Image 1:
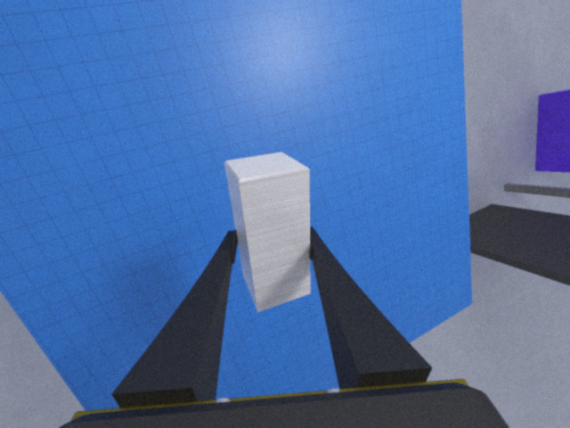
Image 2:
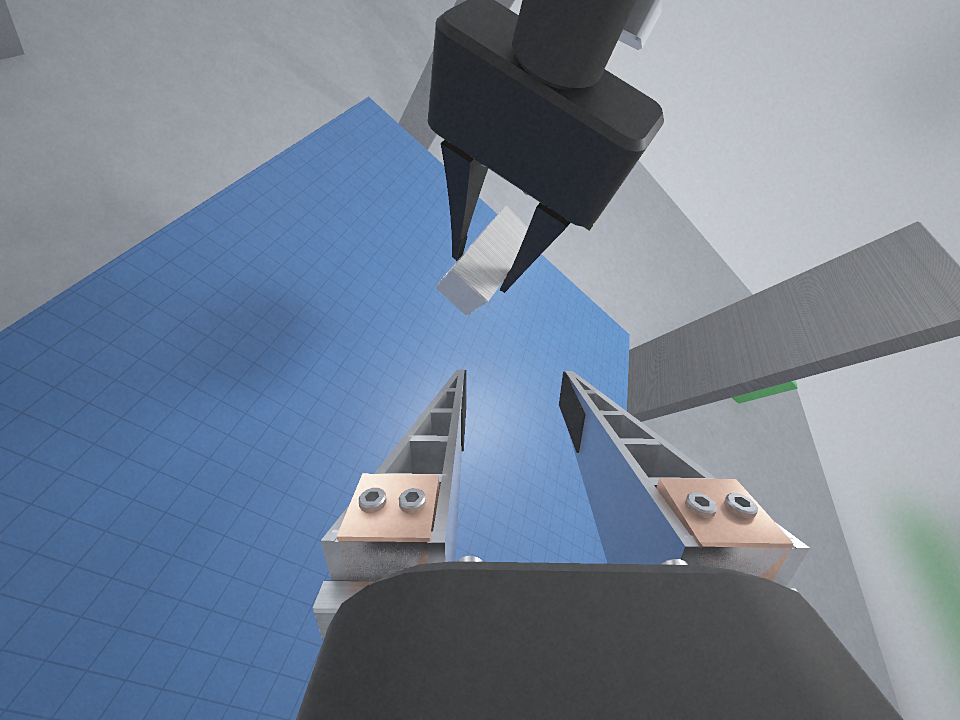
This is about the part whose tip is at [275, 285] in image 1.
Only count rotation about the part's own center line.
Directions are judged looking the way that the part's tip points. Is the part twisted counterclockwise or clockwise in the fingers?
counterclockwise

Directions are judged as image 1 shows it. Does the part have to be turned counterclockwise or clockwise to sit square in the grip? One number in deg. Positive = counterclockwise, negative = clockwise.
-18

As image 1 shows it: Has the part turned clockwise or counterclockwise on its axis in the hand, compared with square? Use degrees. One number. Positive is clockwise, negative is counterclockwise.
-18
